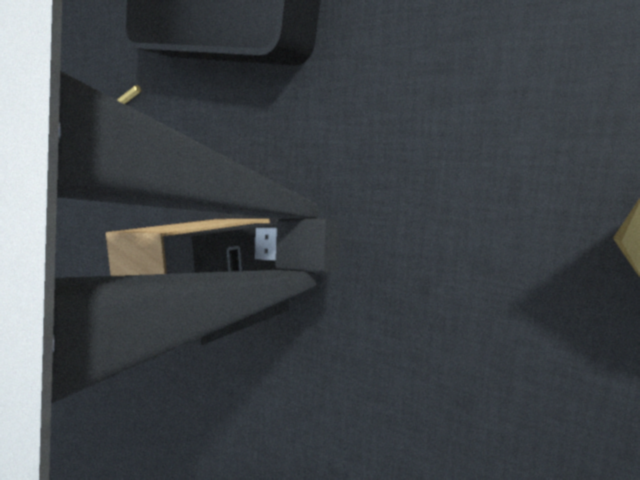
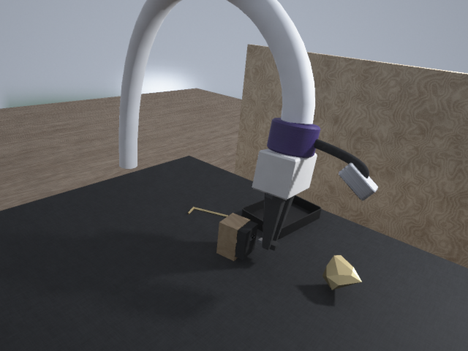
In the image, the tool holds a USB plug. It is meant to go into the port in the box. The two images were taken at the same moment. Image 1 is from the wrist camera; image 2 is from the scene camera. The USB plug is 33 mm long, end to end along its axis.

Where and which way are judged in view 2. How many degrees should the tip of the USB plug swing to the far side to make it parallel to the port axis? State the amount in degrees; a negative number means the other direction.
0

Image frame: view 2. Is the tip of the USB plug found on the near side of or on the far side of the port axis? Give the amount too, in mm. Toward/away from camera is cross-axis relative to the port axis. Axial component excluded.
9.3 mm to the far side

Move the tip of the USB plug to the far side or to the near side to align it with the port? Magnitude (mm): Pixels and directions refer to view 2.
9.3 mm to the near side

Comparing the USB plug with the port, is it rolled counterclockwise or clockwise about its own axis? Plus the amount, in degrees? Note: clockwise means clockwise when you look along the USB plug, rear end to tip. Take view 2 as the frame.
9 deg clockwise

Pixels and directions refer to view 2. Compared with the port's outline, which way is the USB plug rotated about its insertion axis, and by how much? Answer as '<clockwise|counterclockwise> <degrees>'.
clockwise 9
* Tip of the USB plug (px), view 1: (259, 243)
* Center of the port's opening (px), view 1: (234, 265)
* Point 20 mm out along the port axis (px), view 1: (274, 267)
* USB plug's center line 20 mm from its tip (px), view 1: (300, 245)
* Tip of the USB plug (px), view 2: (259, 239)
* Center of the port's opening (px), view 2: (252, 237)
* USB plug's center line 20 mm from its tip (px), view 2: (270, 243)
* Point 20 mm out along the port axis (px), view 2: (263, 241)
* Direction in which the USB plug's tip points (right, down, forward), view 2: [-0.84, -0.28, 0.47]
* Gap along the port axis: 9.2 mm
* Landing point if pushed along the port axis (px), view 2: (254, 237)
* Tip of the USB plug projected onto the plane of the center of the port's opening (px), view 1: (241, 243)

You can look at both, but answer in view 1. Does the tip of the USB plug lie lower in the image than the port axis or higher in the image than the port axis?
Higher

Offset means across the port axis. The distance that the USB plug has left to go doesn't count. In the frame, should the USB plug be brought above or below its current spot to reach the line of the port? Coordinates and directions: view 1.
Below
